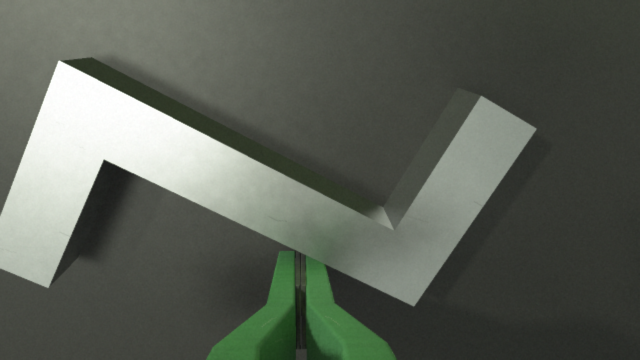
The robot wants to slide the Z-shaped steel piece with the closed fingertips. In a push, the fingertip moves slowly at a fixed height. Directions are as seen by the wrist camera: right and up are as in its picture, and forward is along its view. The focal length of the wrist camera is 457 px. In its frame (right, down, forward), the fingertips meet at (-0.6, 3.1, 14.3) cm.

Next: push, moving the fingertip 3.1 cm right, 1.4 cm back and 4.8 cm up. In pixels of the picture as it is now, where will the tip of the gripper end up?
(408, 122)

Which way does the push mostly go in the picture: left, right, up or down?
up

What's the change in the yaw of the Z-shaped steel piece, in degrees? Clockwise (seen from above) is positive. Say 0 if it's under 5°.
-37
